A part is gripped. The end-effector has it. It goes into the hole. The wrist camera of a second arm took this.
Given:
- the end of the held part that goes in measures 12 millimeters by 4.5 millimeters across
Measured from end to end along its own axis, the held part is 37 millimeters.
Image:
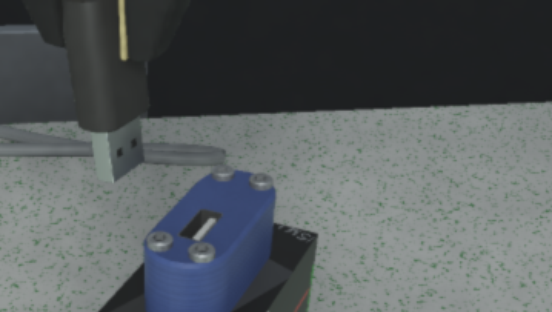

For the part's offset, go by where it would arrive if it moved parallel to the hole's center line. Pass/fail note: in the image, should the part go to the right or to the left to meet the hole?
To the right
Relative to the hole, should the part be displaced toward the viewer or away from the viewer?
Toward the viewer
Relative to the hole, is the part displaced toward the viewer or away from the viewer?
Away from the viewer
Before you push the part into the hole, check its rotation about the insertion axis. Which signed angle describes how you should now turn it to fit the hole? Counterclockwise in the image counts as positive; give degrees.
+7°
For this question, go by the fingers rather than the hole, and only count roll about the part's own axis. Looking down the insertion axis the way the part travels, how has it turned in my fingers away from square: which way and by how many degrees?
Clockwise, 9 degrees
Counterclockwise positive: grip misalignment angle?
-9°
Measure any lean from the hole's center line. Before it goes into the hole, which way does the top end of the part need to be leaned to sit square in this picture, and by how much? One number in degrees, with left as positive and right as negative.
-5°
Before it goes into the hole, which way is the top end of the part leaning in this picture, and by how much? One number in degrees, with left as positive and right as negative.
5°
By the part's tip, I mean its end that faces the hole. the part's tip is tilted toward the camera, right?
yes
